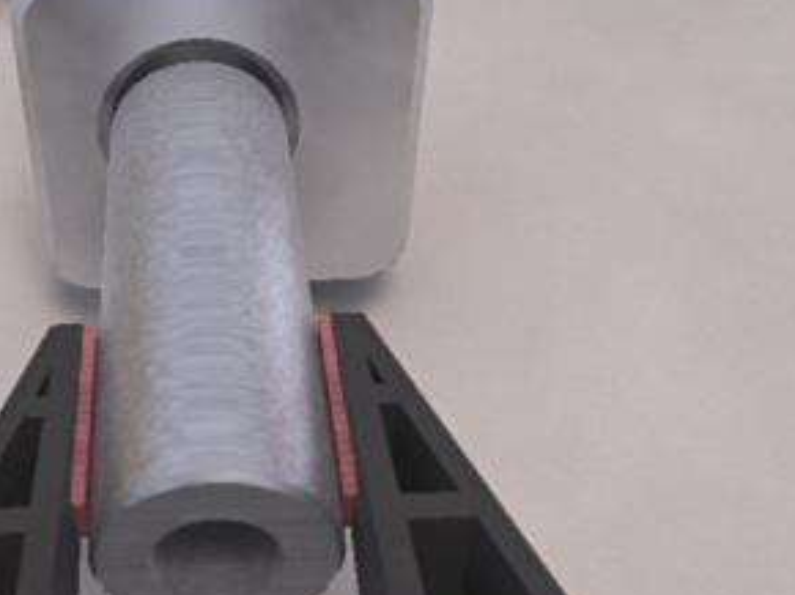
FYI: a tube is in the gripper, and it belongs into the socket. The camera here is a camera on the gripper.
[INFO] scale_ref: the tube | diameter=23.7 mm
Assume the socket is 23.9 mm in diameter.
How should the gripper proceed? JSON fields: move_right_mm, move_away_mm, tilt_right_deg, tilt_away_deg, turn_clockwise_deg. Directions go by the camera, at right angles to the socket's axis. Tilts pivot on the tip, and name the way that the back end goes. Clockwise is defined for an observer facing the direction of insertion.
{"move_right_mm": 0.1, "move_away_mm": 0.0, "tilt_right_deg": 0, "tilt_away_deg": 0, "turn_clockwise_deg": 0}
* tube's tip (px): (198, 139)
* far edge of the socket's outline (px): (201, 201)
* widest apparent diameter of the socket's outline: 175 px
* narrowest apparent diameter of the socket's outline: 149 px
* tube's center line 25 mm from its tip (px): (203, 256)
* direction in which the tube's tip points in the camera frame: [-0.01, -0.67, 0.74]
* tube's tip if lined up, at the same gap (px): (198, 139)
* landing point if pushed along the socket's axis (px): (197, 130)
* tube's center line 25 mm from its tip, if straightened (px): (203, 255)
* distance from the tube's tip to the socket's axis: 0.1 mm
